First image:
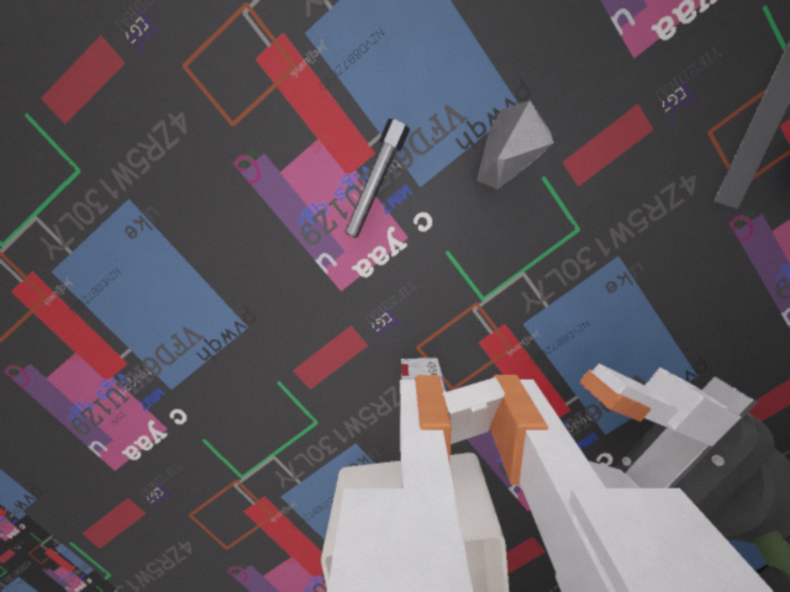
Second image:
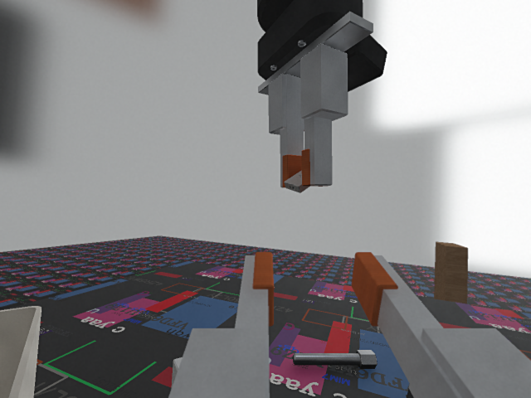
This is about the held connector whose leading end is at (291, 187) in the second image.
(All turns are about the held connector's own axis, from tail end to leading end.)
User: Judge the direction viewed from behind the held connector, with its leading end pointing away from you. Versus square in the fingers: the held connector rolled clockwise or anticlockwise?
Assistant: anticlockwise

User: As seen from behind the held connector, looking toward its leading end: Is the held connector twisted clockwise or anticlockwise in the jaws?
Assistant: anticlockwise

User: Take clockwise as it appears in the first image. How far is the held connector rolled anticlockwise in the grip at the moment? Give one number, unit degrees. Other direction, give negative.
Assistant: 18

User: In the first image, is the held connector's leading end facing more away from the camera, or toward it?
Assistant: away

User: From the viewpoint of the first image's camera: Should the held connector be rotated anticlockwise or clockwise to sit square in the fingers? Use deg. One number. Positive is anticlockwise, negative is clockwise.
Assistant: -18
